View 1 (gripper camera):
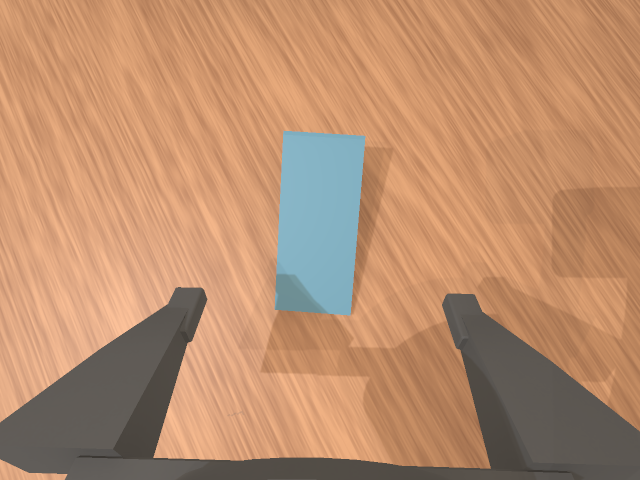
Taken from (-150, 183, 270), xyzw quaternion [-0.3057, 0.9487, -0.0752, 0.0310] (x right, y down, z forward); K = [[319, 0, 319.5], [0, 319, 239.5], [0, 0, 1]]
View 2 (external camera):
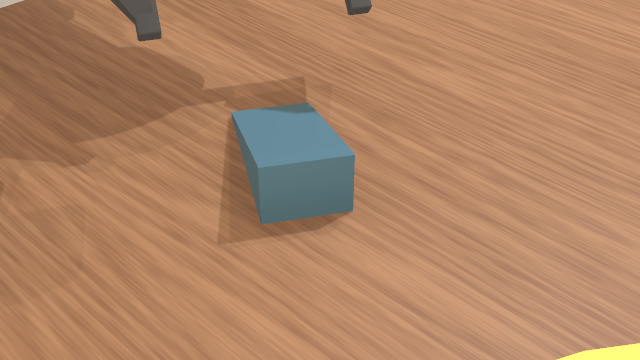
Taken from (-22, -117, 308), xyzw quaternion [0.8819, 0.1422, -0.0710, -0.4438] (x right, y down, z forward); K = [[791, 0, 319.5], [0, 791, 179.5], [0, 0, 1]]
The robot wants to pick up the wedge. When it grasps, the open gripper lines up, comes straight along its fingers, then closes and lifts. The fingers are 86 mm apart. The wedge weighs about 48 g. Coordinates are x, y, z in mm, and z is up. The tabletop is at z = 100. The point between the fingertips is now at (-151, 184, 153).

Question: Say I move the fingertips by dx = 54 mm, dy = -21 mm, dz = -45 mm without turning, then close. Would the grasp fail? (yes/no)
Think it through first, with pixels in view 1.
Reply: Open fingertips: (183, 200) and (345, 204)
Their height above the table: 8 mm
Way in: a finger hits the wedge at (357, 228).
Answer: yes

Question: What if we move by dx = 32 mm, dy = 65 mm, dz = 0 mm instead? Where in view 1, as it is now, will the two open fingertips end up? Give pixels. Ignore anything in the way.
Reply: (18, 392) and (262, 399)

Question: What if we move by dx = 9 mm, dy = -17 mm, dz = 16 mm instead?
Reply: (201, 234) and (467, 239)

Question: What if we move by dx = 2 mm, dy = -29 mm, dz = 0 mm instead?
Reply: (250, 227) and (480, 232)
